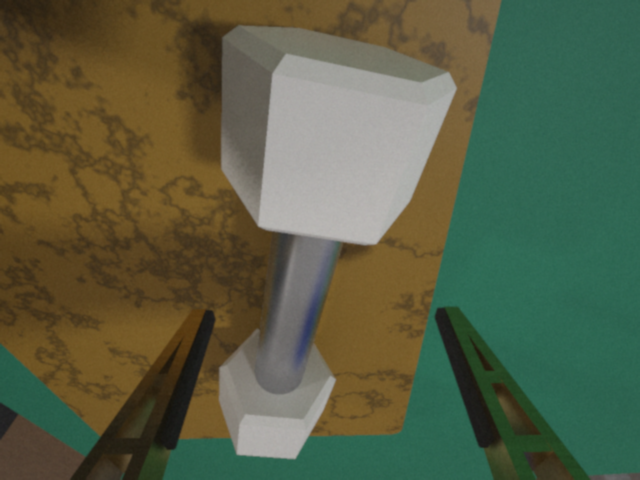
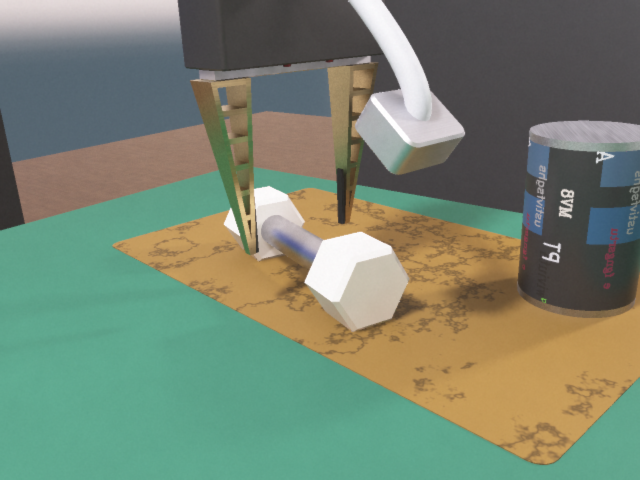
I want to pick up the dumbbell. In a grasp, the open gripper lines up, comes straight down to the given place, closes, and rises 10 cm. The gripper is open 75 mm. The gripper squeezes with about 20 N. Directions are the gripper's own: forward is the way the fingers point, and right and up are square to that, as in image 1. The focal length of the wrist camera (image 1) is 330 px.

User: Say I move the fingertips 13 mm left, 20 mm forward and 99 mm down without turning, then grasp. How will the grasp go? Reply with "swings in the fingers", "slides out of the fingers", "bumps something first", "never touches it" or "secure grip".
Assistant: slides out of the fingers

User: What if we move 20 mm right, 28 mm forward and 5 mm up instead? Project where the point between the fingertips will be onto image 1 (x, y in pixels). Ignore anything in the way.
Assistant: (375, 247)

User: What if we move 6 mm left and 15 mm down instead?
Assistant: (310, 340)

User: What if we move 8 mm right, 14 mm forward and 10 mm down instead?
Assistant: (345, 301)

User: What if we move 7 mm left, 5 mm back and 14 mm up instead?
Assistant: (300, 294)

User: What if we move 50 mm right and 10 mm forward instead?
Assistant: (462, 288)
